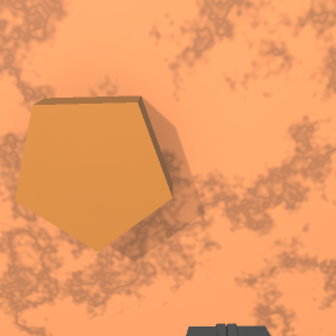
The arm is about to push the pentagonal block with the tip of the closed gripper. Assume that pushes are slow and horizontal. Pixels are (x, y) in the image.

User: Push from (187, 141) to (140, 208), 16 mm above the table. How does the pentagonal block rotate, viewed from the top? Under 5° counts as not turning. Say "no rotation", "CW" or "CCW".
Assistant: CW
